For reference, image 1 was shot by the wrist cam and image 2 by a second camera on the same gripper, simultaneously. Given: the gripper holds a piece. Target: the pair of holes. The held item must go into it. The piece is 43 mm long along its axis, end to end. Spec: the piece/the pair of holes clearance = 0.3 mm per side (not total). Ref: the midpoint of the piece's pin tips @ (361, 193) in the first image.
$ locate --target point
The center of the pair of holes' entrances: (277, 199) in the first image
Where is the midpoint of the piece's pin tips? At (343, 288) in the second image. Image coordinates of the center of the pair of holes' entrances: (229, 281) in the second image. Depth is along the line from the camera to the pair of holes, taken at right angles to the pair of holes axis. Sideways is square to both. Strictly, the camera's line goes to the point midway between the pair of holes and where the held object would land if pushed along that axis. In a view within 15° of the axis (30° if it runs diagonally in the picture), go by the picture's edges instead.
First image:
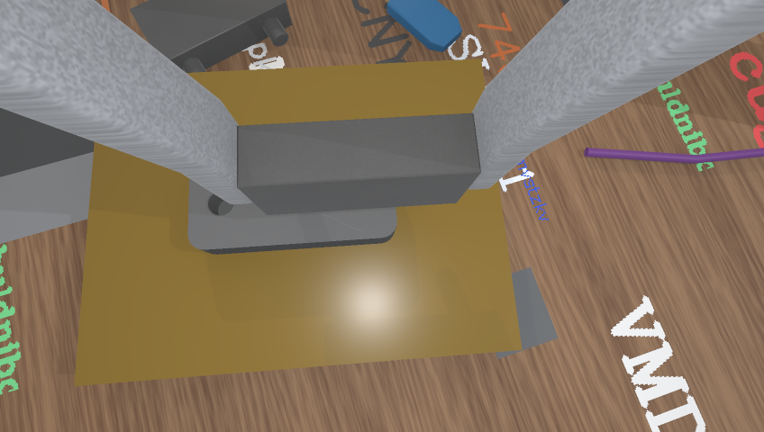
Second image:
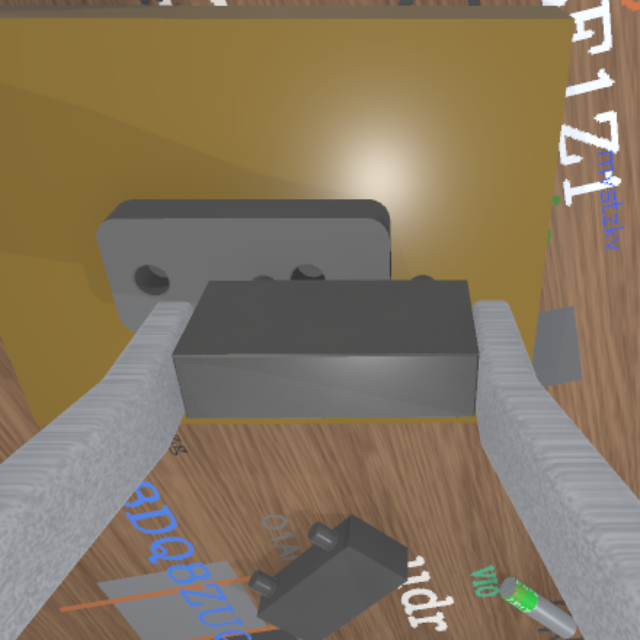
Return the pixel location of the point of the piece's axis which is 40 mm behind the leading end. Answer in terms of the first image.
(359, 153)
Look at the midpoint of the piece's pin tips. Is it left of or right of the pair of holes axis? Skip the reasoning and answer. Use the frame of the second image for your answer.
Right
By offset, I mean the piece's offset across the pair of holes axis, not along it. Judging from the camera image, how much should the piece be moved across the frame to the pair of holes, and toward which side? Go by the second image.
29.0 mm toward the left
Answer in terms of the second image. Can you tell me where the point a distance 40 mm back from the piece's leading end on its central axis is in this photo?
(330, 378)
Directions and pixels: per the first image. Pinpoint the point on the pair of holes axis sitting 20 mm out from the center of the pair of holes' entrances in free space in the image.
(264, 182)
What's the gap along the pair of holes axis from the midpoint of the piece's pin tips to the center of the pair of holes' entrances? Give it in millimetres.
2.7 mm
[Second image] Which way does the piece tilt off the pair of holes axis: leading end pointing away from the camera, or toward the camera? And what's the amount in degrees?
0.0°
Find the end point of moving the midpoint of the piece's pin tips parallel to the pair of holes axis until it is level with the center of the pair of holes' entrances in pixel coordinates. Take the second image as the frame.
(344, 283)
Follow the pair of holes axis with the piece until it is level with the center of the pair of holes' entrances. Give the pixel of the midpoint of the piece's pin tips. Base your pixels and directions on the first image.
(361, 195)
